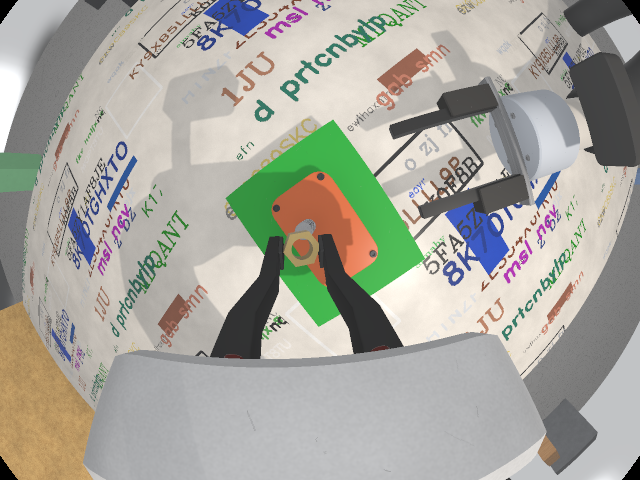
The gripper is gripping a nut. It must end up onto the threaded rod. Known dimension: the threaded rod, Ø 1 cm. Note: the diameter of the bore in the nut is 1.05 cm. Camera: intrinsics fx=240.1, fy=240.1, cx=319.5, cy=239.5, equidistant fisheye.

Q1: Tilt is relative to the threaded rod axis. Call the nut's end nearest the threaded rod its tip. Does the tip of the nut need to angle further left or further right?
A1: Further right

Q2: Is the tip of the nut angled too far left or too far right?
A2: Too far left

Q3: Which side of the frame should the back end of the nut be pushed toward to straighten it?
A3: Left

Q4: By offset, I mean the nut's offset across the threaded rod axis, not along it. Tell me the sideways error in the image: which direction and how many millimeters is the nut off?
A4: Left, 1 mm

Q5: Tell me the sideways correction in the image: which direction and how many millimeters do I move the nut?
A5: Right, 1 mm

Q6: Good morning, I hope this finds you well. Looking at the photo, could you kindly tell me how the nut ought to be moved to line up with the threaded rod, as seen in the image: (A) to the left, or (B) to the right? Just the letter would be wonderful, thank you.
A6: B

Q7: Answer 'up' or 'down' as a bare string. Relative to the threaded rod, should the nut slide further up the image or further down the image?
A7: up

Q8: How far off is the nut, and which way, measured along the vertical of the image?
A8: 7 mm toward the bottom

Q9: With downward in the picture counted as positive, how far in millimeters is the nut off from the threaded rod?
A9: +7 mm
